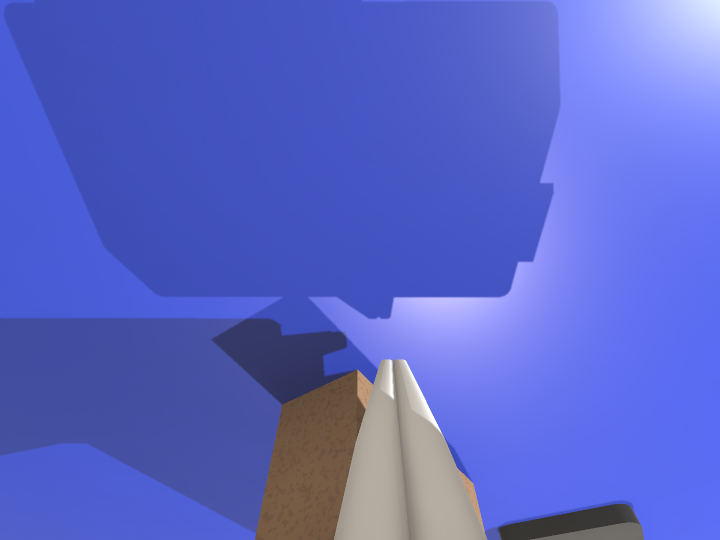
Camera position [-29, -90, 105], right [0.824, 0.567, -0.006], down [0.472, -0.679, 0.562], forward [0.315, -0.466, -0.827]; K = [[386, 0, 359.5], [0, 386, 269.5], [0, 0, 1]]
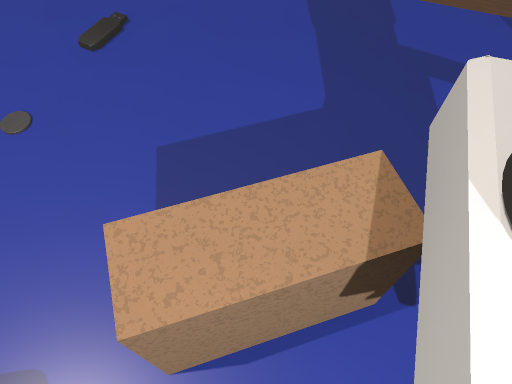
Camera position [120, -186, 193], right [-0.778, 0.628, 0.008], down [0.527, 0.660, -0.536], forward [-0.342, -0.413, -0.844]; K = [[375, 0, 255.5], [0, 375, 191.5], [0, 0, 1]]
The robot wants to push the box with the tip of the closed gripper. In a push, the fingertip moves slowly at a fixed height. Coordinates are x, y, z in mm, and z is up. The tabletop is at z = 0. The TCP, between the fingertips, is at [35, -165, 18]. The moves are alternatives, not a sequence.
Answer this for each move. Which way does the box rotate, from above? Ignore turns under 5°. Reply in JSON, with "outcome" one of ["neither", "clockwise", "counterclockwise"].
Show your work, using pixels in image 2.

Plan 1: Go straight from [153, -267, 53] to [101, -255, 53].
Center of mass: [266, 272]
Path: [49, 294] to [183, 239]
Looking along the push, its line passes 23 mm left of the center of mass.
Pushing on the left turns it clockwise.
Answer: {"outcome": "clockwise"}

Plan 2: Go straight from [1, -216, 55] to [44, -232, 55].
Center of mass: [266, 272]
Path: [418, 173] to [324, 199]
Looking along the push, its line passes 18 mm right of the center of mass.
Pushing on the right turns it counterclockwise.
Answer: {"outcome": "counterclockwise"}

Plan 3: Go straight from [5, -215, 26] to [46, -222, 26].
Center of mass: [266, 272]
Path: [392, 211] to [325, 248]
Looking along the push, its line passes 1 mm right of the center of mass.
That leaves almost no lever to turn it.
Answer: {"outcome": "neither"}

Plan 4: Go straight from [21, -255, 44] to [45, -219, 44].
Center of mass: [266, 272]
Path: [321, 156] to [339, 233]
Looking along the push, its line passes 33 mm left of the center of mass.
Pushing on the left turns it clockwise.
Answer: {"outcome": "clockwise"}
